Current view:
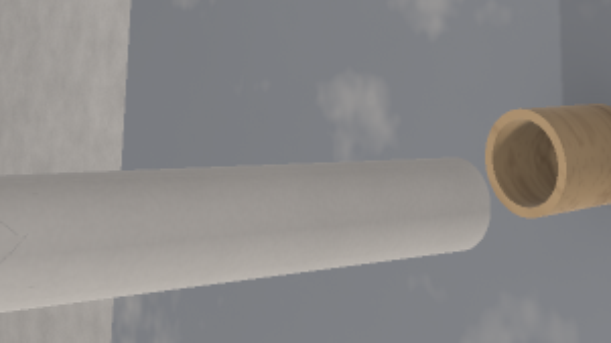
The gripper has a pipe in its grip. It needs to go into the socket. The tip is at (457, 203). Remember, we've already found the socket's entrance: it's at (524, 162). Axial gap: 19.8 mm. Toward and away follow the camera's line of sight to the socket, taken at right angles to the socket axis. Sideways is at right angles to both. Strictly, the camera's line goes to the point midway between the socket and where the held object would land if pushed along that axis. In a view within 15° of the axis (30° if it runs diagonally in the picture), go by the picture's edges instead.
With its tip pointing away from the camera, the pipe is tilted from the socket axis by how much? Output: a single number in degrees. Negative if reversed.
1.2

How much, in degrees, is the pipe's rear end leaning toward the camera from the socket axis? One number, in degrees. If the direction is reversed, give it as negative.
1.2

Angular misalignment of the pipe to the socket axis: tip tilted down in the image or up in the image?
Down
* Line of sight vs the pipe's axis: 41.8°
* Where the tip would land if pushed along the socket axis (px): (525, 192)
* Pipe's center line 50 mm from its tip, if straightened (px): (230, 239)
